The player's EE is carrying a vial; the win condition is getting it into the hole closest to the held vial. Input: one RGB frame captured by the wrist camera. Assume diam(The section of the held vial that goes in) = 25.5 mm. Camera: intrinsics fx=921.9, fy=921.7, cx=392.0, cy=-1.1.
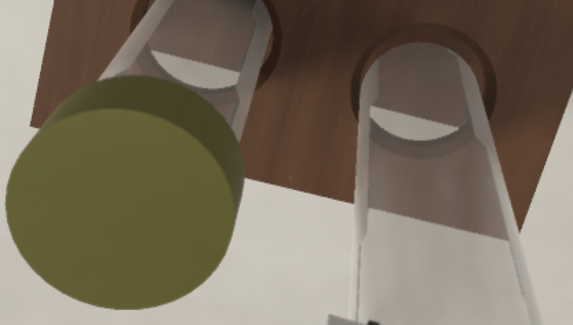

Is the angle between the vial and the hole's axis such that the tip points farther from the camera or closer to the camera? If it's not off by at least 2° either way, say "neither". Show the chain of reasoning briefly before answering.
Tip at (419, 96)
50 mm back along its center line: (432, 215)
If it were straight, that would be at (438, 217)
The difference has a component of 3.0 px closer to the camera
At about 5.46 px/mm, that's 3.0 / 5.46 = 0.5 mm
Its tail end leans asin(0.5 / 50) = 1° that way, so its tip points farther from the camera
Answer: neither
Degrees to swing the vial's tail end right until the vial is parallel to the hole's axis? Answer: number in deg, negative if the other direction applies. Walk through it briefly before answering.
Tip at (419, 96)
50 mm back along its center line: (432, 215)
If it were straight, that would be at (438, 217)
The difference has a component of 5.8 px left
At about 6.16 px/mm, that's 5.8 / 6.16 = 0.9 mm
Its tail end leans asin(0.9 / 50) = 1° that way, so its tip points right
Answer: 1
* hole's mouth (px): (423, 92)
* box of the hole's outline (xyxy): [359, 32, 487, 150]
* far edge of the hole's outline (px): (433, 149)
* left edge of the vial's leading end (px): (366, 105)
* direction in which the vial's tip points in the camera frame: [-0.01, -0.28, 0.96]
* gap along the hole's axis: 1.8 mm
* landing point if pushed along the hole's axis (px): (418, 93)
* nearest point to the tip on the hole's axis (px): (424, 95)
